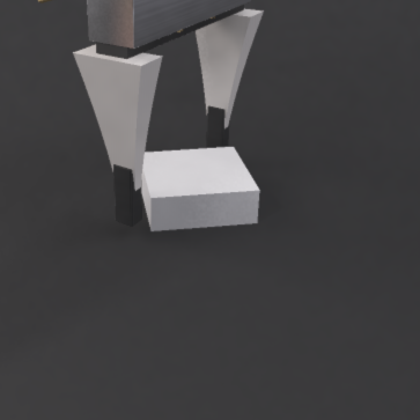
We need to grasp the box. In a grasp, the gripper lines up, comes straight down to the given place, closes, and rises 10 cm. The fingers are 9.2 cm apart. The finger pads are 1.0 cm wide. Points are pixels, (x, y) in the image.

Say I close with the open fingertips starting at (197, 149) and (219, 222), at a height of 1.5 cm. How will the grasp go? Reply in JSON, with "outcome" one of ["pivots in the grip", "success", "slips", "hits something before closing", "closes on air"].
{"outcome": "success"}
